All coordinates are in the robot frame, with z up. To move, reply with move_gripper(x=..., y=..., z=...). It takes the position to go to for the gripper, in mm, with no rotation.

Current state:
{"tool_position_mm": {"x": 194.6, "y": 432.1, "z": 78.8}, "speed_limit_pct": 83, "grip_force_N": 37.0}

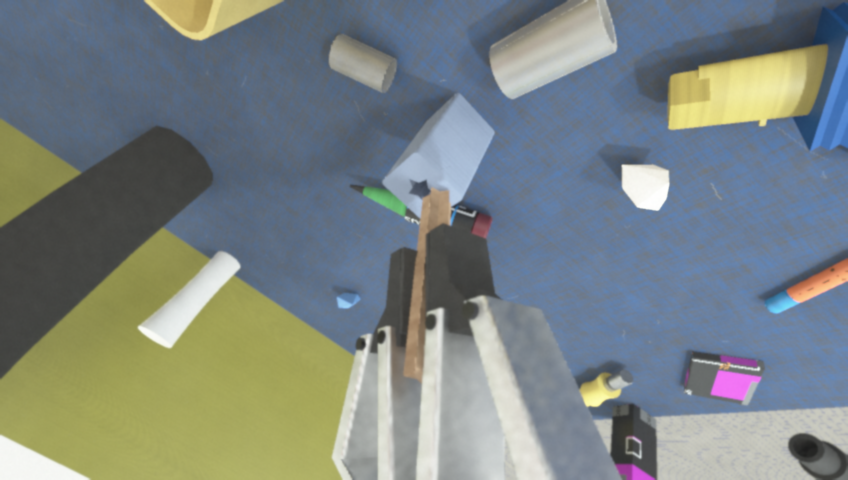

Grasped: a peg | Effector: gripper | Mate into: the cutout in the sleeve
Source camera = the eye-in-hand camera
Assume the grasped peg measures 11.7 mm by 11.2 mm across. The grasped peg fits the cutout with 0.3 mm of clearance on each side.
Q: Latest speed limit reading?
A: 83%
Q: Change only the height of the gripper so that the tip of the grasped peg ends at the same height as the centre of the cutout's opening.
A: move_gripper(x=194.6, y=432.1, z=77.1)
